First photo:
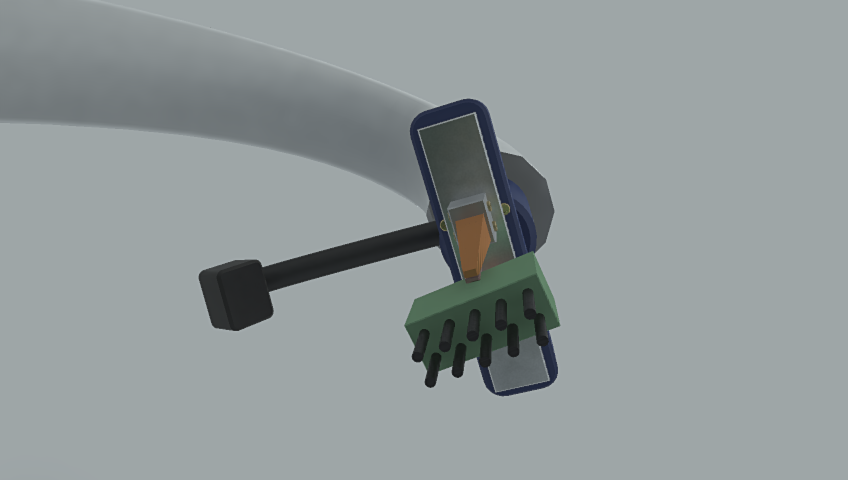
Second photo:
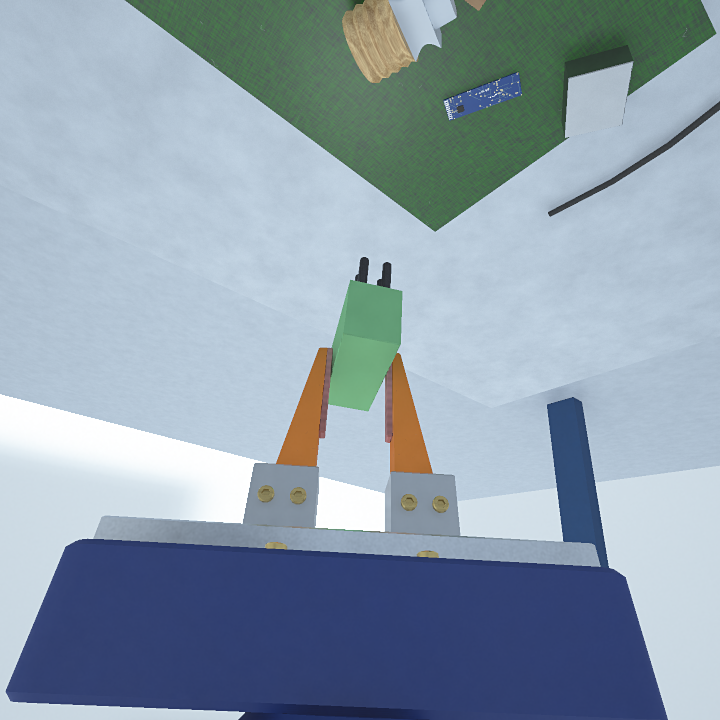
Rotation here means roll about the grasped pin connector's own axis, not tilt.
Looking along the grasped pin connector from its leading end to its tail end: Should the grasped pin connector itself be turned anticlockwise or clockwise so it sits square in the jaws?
clockwise
